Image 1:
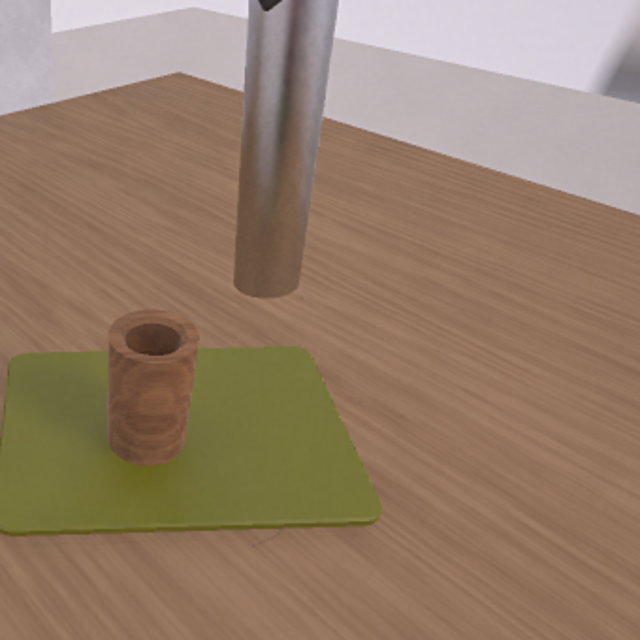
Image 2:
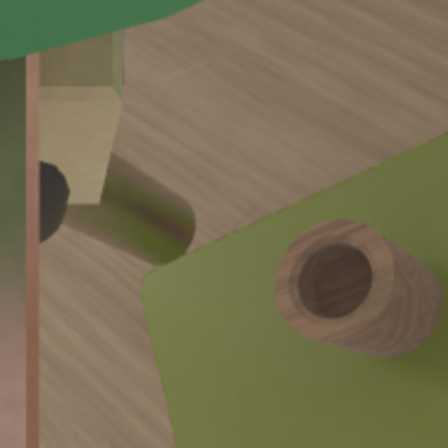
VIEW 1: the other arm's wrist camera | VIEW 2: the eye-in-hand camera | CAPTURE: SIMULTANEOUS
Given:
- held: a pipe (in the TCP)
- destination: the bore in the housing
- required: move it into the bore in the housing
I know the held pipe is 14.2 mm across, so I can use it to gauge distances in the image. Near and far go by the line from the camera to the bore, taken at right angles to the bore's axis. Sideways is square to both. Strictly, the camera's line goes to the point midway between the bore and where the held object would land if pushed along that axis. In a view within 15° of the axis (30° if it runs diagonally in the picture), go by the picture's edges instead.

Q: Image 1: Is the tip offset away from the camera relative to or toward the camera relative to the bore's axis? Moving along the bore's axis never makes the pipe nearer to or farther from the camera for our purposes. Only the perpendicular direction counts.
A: Toward
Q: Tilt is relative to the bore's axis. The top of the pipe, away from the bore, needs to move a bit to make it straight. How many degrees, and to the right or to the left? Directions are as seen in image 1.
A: 6° to the right
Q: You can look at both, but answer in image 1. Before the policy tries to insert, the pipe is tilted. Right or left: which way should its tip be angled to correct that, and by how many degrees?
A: Left, 6 degrees
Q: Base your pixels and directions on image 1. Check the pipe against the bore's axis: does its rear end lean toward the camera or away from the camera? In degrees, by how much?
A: 0°
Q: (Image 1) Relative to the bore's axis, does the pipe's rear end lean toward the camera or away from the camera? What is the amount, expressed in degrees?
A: 0°
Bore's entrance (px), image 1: (153, 335)
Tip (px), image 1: (265, 281)
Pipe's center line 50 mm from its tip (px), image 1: (292, 9)
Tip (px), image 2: (162, 229)
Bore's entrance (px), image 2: (331, 280)
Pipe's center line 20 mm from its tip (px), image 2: (116, 204)
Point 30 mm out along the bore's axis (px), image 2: (272, 252)
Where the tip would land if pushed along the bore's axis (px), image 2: (218, 252)
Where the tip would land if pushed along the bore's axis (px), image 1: (246, 368)
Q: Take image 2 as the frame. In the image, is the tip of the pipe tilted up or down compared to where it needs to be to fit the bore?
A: down
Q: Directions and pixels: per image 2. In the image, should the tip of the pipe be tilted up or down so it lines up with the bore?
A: up
